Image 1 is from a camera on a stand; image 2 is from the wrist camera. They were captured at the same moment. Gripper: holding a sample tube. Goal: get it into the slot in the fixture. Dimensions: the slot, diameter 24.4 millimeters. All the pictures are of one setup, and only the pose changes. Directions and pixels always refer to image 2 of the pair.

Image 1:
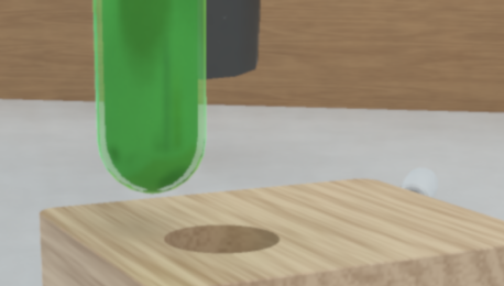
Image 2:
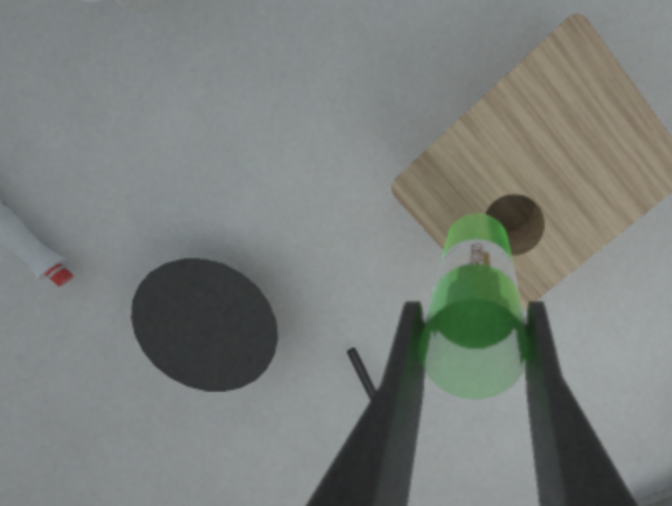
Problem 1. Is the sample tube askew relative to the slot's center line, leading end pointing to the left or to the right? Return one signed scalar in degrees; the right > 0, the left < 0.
0

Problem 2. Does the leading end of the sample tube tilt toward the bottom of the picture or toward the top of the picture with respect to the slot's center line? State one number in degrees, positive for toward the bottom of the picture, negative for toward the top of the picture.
0

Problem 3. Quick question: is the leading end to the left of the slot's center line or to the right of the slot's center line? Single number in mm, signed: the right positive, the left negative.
-14

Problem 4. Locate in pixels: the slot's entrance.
[513, 225]

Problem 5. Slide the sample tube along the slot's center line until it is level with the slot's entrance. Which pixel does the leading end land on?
[477, 232]

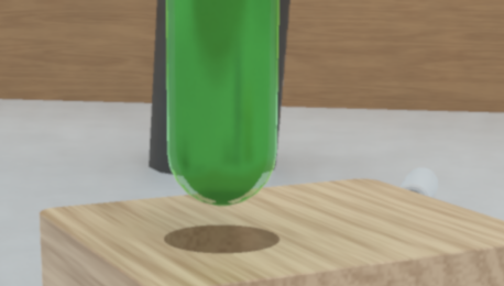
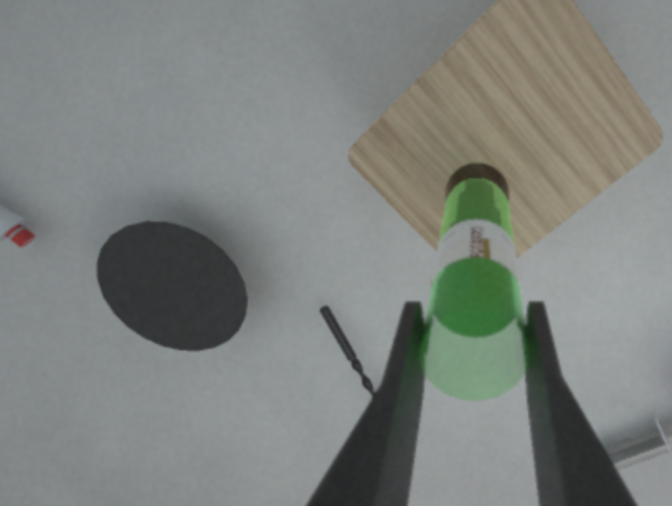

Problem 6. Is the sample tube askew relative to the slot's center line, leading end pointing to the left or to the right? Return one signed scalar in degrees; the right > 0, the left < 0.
0

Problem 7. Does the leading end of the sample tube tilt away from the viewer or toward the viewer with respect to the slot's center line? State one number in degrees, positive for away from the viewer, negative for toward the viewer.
0

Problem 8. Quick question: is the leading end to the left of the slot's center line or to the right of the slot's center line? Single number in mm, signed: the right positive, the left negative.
0

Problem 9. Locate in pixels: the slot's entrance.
[477, 195]

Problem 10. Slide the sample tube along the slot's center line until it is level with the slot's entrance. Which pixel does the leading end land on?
[477, 195]

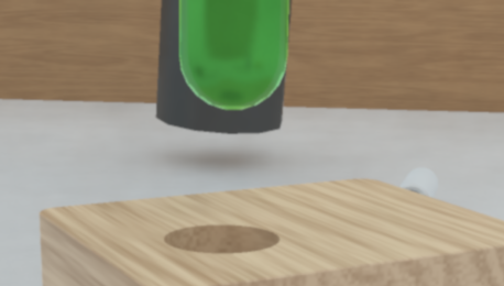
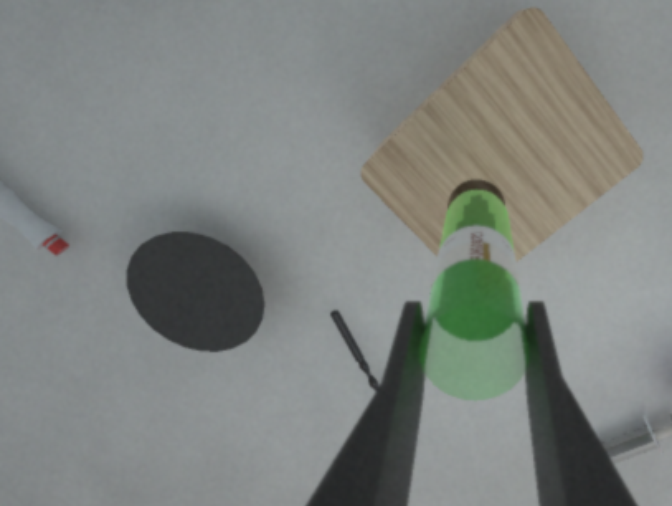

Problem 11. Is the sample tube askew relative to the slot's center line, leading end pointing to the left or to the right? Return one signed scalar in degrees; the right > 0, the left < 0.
0

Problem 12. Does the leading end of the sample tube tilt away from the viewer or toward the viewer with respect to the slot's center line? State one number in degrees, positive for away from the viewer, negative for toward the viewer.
+2

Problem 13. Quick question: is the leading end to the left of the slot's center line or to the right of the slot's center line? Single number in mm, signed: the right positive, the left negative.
0

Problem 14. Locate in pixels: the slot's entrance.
[476, 208]

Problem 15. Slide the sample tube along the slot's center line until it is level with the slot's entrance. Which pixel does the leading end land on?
[477, 192]

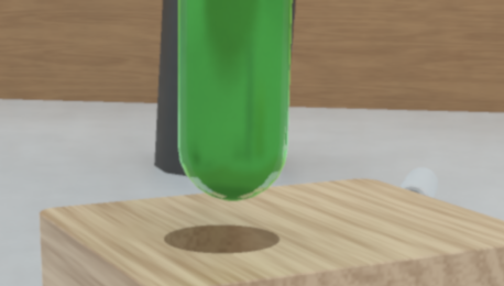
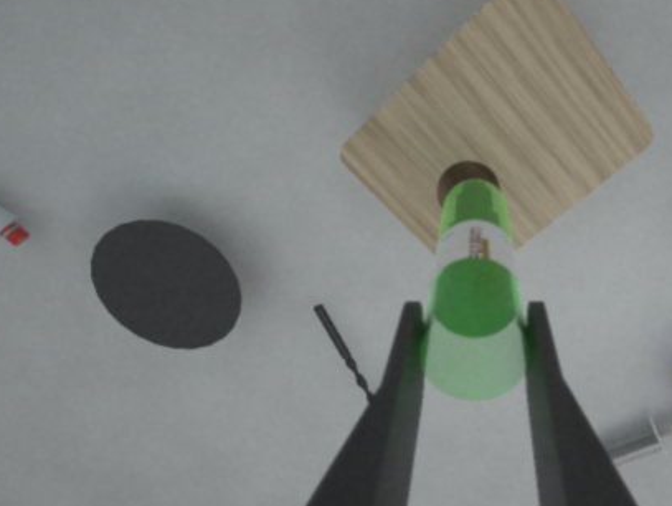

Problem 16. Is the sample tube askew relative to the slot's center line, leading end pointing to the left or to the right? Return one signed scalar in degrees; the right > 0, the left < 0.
0

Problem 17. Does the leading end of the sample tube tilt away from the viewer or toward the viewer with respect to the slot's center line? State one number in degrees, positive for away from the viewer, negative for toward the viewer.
0

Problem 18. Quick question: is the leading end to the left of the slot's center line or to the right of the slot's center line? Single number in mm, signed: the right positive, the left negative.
+2

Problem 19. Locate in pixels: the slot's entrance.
[468, 193]

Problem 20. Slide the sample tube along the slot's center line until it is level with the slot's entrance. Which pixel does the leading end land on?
[475, 194]
